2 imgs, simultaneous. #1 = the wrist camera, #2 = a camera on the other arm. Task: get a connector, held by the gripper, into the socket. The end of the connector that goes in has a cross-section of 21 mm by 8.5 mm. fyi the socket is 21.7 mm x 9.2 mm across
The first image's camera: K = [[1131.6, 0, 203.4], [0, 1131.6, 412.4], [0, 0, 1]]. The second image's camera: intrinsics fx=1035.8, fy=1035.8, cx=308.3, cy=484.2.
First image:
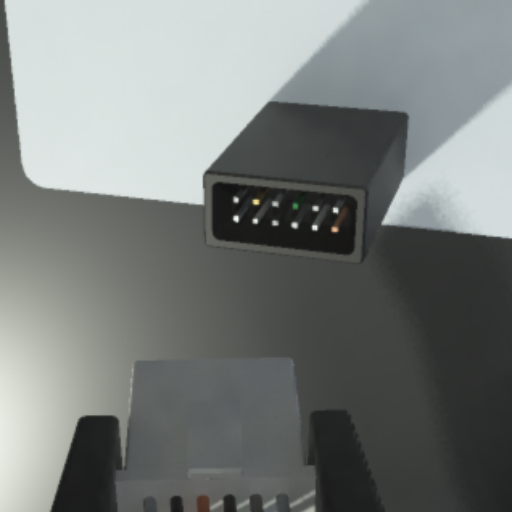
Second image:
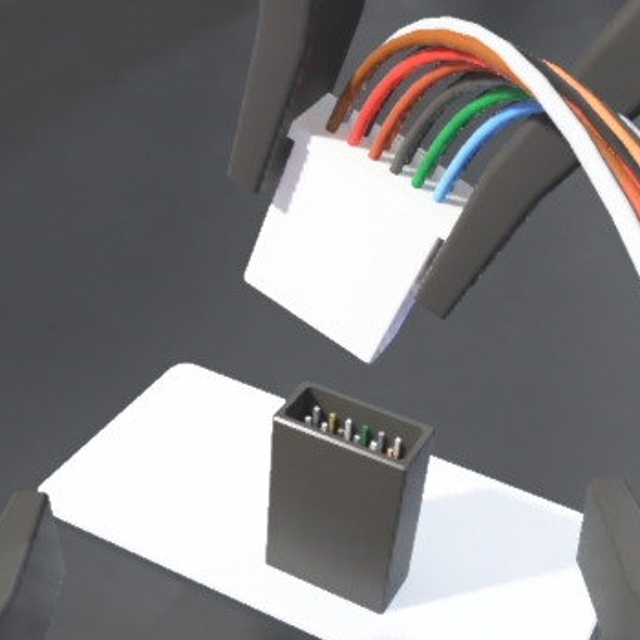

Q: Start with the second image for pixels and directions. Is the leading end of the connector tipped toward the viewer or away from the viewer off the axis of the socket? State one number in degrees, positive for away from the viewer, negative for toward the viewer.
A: +10
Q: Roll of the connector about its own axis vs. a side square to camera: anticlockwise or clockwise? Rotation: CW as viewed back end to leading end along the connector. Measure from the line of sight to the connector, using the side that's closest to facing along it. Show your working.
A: Across its leading end, its midline runs from (257, 264) to (383, 349)
Square to the camera, that would run from (250, 273) to (389, 339)
So it's rolled about 12° clockwise
=> clockwise
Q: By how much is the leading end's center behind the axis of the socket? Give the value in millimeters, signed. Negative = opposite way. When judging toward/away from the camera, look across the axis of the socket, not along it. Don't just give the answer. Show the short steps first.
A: The second image: leading end at (320, 306), socket at (353, 421)
The first image: leading end at (213, 384), socket at (282, 218)
Let g be the gap along the axis, d the offset away from the second image's camera, and s the offset to the right in the second image
s ≈ -6.7 mm
In the second image it looks 15.1 mm out along the axis: 0.78 g + 0.63 d + 0.02 s = 15.1
In the first image it looks 23.0 mm out along the axis: 0.45 g - 0.53 d - 0.72 s = 23.0
Solving: g = 28.0 mm, d = -10.5 mm
=> -10.5
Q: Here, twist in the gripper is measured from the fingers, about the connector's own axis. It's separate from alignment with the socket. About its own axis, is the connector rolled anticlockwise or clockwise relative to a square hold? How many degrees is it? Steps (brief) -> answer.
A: Across its leading end, its midline runs from (257, 264) to (383, 349)
Square in the fingers, that would run from (257, 264) to (383, 349)
So it's rolled about 0°
=> 0 deg
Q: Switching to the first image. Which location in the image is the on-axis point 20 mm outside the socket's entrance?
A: (244, 275)
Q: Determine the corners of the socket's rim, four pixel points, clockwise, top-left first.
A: (211, 181), (357, 196), (354, 256), (212, 239)
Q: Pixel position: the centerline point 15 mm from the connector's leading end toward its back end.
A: (214, 453)
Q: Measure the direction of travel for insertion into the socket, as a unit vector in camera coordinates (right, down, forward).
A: [0.31, -0.51, 0.80]
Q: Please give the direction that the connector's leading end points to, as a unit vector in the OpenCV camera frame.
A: [-0.01, -0.58, 0.81]
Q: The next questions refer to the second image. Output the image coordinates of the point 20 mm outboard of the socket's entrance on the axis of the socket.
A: (366, 318)
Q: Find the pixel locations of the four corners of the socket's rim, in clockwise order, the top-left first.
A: (308, 385), (426, 429), (402, 461), (281, 414)
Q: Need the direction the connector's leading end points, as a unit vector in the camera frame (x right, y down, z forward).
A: [-0.31, 0.55, 0.78]
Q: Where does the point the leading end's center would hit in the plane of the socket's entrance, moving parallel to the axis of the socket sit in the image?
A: (307, 460)
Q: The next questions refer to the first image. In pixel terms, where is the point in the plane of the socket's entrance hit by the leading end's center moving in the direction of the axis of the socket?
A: (269, 293)
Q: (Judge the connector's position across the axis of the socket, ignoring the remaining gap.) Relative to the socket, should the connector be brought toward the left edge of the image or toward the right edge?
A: It should be brought toward the right edge.
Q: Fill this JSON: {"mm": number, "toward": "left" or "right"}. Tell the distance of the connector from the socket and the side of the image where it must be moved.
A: {"mm": 1.7, "toward": "right"}
